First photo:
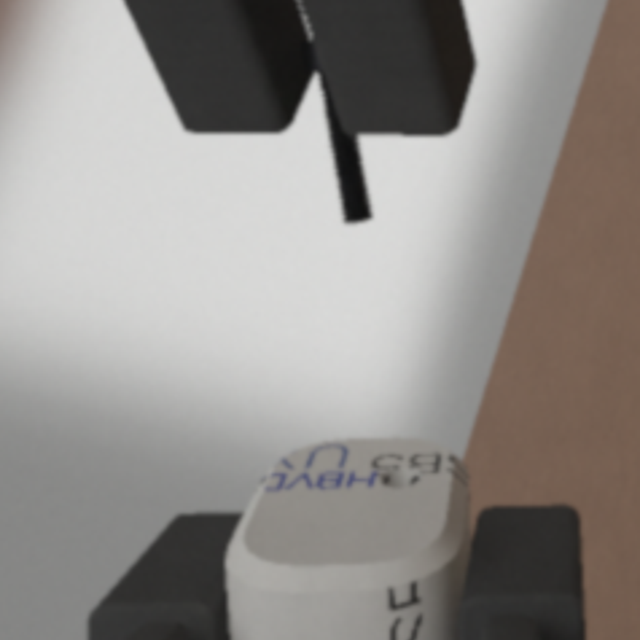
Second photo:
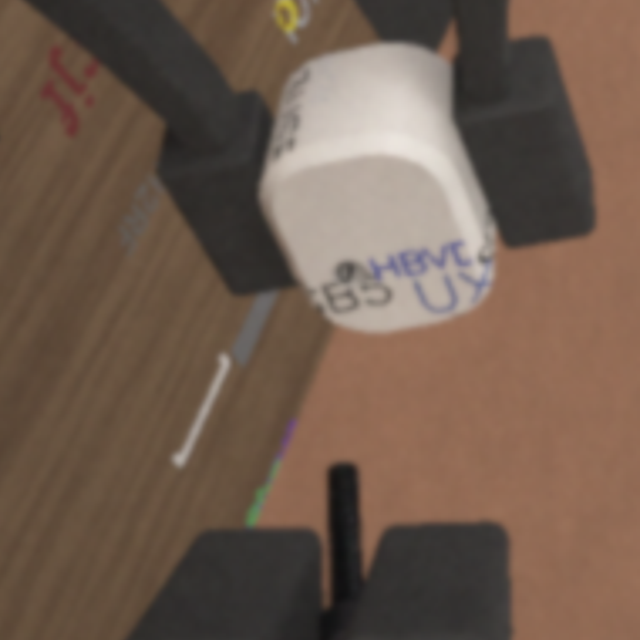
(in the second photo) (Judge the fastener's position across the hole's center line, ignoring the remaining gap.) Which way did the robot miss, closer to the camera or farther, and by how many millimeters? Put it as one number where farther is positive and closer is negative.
-2.4 mm
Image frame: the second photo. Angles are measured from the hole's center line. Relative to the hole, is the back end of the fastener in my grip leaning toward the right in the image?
Yes
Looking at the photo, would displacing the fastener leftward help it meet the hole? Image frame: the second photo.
Yes
